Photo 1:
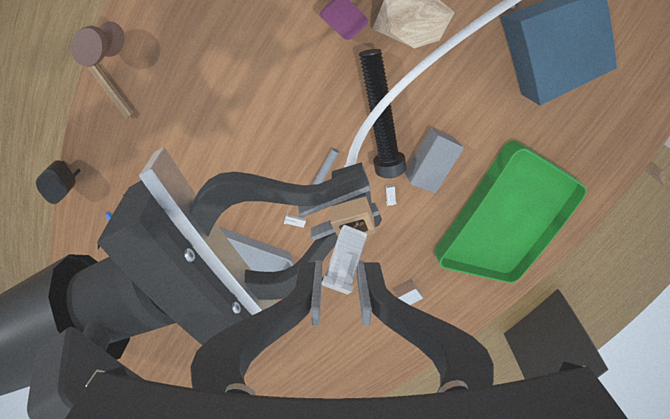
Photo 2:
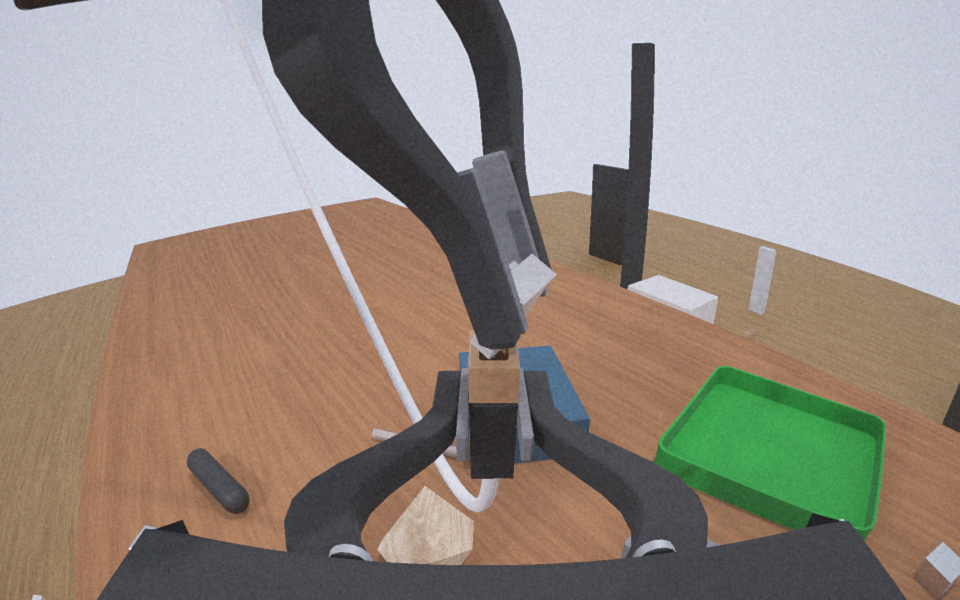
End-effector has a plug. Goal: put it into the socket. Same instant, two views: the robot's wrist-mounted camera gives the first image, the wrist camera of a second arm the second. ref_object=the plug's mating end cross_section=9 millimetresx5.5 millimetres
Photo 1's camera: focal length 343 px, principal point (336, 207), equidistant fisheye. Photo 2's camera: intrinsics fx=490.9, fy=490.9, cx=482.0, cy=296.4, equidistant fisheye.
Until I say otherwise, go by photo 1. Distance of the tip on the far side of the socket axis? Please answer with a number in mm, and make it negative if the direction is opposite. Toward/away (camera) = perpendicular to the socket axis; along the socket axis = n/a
0
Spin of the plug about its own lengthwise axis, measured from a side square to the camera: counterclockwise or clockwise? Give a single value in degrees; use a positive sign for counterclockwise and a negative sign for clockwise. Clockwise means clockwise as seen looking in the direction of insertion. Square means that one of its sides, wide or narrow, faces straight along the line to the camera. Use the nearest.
-9
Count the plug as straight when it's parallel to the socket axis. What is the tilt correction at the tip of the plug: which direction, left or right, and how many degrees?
Left, 19°
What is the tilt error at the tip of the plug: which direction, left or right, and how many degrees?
Right, 19°
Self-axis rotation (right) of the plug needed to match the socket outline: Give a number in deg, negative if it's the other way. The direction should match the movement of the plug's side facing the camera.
-37
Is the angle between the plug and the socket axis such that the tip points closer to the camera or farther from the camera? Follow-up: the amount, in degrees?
23 deg closer
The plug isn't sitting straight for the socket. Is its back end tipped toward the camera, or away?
Away
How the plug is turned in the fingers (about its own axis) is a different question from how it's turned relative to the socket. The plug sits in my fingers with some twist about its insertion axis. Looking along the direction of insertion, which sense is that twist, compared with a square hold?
Clockwise
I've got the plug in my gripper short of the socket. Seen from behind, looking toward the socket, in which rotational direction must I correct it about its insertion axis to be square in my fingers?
Counter-clockwise
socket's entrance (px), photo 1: (353, 228)
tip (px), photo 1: (353, 231)
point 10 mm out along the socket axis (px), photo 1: (354, 247)
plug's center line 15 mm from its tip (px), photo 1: (341, 269)
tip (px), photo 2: (492, 339)
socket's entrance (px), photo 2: (493, 346)
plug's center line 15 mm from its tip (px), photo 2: (515, 300)
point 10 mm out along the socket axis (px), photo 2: (494, 306)
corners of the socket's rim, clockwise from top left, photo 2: (479, 334), (507, 334), (509, 360), (478, 360)
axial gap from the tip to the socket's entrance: 2 mm
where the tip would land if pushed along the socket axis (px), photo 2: (492, 346)
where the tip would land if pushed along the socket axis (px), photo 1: (353, 227)
